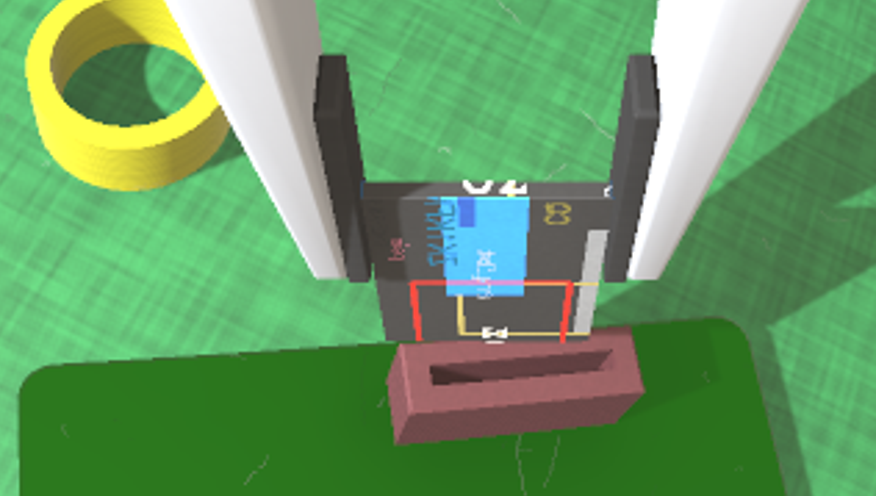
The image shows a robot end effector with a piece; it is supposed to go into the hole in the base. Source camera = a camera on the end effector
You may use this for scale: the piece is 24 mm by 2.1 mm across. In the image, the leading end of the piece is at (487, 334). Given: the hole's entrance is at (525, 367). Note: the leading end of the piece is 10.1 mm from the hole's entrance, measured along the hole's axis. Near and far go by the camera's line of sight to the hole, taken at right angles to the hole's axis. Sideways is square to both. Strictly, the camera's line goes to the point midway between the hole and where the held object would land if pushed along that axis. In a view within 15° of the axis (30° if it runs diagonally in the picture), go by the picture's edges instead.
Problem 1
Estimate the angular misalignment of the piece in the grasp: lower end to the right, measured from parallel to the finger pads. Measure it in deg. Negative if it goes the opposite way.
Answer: 0
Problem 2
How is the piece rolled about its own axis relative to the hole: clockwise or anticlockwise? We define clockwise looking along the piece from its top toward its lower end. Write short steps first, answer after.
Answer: Across its lower end, its midline runs from (386, 333) to (587, 334)
Matched to the hole, that would run from (387, 349) to (585, 318)
So it's rolled about 10° clockwise
Final answer: clockwise
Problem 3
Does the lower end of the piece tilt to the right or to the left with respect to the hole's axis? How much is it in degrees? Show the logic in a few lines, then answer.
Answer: Lower end at (487, 334)
30 mm back along its center line: (487, 200)
If it were straight, that would be at (548, 216)
The difference has a component of 61.2 px to the left
At about 10.36 px/mm, that's 61.2 / 10.36 = 5.9 mm
Its top leans asin(5.9 / 30) = 11° that way, so its lower end points to the right
Final answer: right, 11°
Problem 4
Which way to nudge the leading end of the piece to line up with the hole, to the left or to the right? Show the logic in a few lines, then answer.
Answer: Lower end at (487, 334), hole at (525, 367)
Gap along the axis ≈ 10.1 mm
Pushed straight in, it lands at (471, 364)
Its miss has a component of 48.1 px to the left
Scale that way ≈ 7.85 px/mm
Offset = 48.1 / 7.85 = 6.1 mm
Final answer: right
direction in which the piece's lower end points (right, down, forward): [0.02, 0.50, 0.87]
